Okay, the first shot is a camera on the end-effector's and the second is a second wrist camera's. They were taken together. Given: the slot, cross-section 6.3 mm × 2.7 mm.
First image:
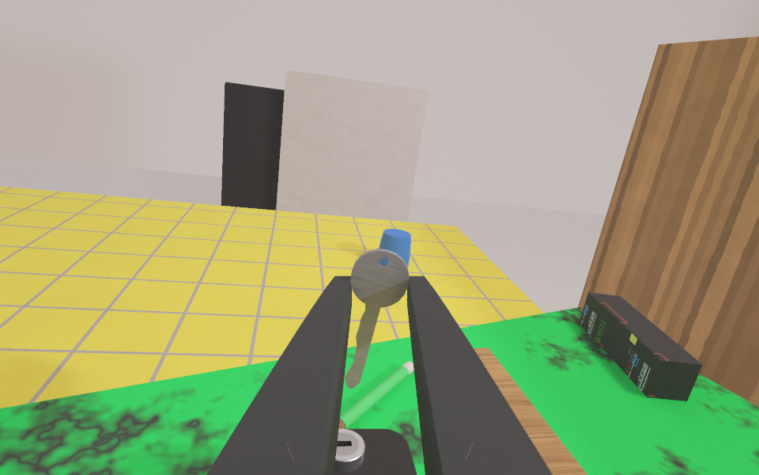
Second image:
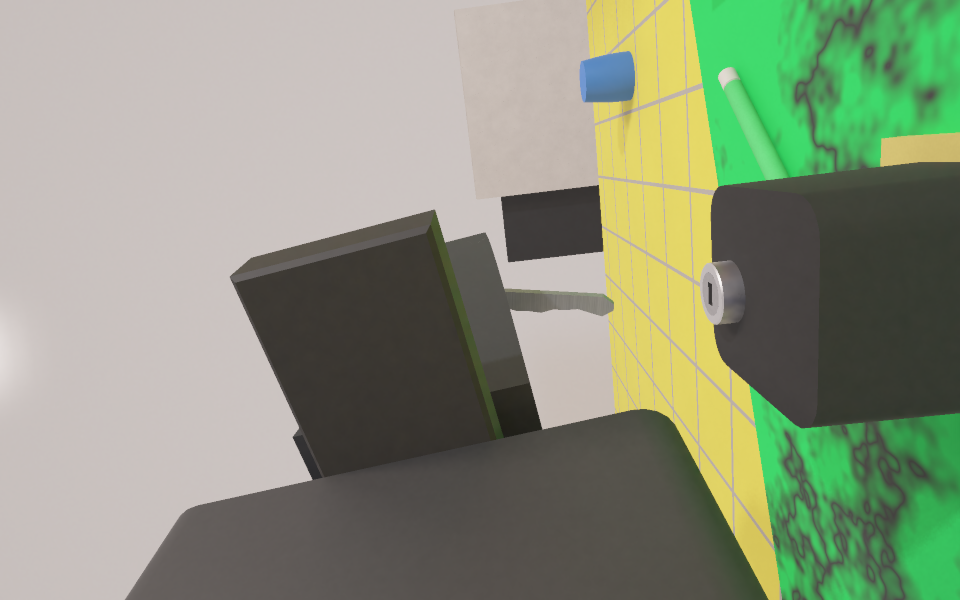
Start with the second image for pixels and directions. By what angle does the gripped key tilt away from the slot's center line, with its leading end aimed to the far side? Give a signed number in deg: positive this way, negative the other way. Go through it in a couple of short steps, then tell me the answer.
If it were straight, the gripped key would be seen about 80° from end-on
It's seen about 84° from end-on
Its tail end leans 84 - 80 = 4° to the far side, so its leading end points to the near side
Answer: -4
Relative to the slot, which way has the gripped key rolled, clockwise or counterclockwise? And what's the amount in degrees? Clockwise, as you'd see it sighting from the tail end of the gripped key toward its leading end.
clockwise, 9°
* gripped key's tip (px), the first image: (350, 386)
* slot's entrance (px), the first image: (343, 443)
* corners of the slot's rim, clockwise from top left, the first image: (335, 441), (351, 441), (351, 446), (335, 446)
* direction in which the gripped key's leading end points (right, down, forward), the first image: [-0.26, 0.95, 0.17]
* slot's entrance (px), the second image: (710, 293)
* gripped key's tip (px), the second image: (613, 305)
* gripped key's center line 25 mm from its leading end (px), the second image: (523, 300)
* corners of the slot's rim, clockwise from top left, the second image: (708, 281), (711, 283), (712, 306), (708, 303)
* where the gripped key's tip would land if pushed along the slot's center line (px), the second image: (709, 295)
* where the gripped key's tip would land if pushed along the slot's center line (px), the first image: (342, 442)
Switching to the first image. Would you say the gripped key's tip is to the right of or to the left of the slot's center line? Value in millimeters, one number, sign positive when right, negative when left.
-0.6
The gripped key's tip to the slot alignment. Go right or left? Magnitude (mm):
right, 0.6 mm
